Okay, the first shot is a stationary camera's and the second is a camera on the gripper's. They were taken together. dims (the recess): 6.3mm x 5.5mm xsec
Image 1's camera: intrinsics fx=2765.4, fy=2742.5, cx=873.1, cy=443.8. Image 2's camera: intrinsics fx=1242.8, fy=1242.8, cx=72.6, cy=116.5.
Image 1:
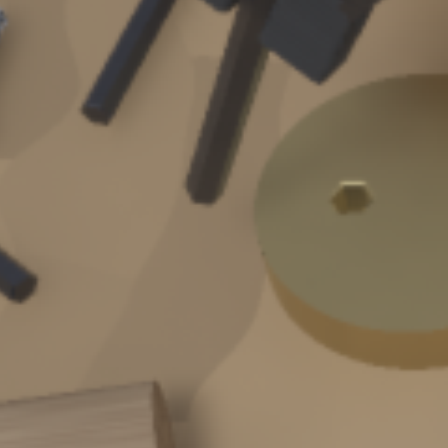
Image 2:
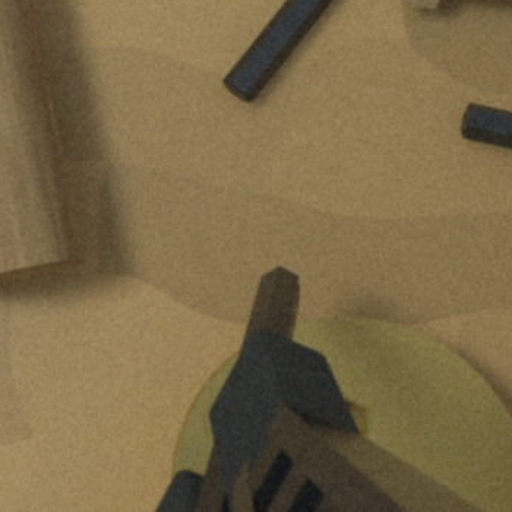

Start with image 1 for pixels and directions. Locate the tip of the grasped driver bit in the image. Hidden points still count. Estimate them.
[203, 190]
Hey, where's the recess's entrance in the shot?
[351, 197]
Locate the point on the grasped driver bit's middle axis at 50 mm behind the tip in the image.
[253, 29]
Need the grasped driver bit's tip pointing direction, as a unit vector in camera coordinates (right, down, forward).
[-0.34, 0.34, 0.87]
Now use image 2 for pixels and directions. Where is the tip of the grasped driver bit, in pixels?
[280, 285]
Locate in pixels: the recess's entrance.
[348, 422]
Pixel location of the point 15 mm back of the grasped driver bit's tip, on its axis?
[272, 321]
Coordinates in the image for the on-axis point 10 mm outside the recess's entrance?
[360, 427]
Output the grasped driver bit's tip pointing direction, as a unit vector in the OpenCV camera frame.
[0.23, -0.15, 0.96]
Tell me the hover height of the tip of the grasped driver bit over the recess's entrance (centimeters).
1.43 cm
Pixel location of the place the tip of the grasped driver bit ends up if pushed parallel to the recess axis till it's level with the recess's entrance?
[270, 290]
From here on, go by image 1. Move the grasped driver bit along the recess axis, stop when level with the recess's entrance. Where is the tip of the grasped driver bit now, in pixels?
[220, 247]
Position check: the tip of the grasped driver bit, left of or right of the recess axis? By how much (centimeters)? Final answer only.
left, 2.08 cm
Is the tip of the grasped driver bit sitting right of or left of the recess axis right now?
left
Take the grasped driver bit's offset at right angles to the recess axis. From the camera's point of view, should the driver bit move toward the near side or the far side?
Toward the far side.
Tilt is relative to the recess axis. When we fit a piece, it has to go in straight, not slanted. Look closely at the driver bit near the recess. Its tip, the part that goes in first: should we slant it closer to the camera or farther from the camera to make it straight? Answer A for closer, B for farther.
A
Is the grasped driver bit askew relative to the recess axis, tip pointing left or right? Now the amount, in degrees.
left, 14.6°
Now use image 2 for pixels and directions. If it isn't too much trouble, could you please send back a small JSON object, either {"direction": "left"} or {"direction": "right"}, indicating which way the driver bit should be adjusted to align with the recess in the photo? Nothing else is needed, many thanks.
{"direction": "right"}
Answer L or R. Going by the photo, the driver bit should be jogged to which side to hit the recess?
R
